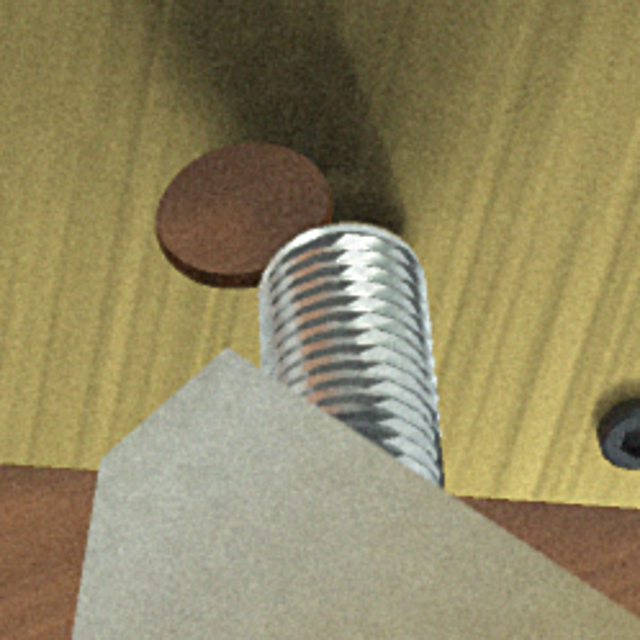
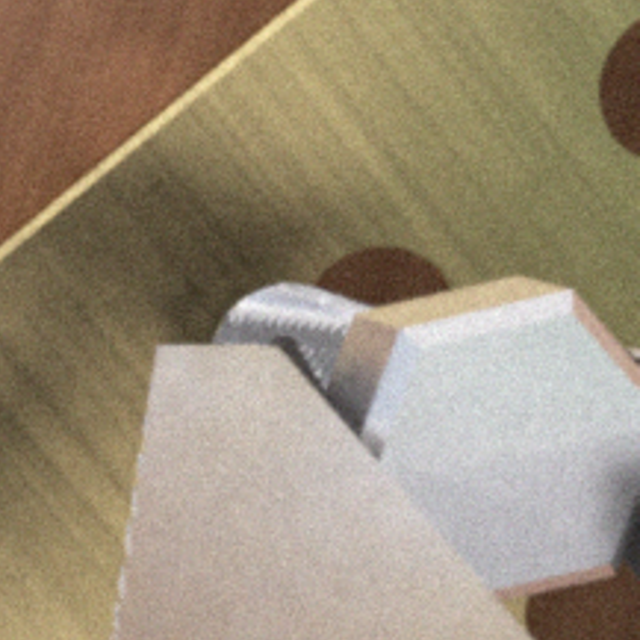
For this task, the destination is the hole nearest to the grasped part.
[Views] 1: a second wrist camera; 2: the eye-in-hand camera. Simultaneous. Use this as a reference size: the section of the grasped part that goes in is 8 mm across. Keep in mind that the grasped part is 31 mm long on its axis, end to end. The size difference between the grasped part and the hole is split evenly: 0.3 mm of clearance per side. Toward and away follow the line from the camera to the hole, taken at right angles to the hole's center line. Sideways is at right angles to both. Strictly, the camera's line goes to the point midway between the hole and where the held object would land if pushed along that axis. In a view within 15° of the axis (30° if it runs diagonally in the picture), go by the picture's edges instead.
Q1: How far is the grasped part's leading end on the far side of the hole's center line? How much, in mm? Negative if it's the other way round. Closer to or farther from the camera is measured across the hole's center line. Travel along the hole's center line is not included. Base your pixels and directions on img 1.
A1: 4

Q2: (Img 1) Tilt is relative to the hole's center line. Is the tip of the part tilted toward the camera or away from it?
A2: toward

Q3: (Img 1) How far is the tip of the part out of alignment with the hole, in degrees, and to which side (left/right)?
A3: 5 degrees, right

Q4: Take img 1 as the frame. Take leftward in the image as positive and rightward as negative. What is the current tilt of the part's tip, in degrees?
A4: -5°
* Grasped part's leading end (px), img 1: (340, 283)
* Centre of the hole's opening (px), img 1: (243, 217)
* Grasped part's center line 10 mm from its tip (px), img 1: (348, 406)
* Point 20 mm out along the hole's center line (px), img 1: (280, 447)
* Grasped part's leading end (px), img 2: (280, 356)
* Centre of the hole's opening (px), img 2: (376, 323)
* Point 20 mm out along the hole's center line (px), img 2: (522, 413)
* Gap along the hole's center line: 2 mm
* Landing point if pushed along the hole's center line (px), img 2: (272, 349)
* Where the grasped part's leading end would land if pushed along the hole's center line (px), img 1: (337, 267)
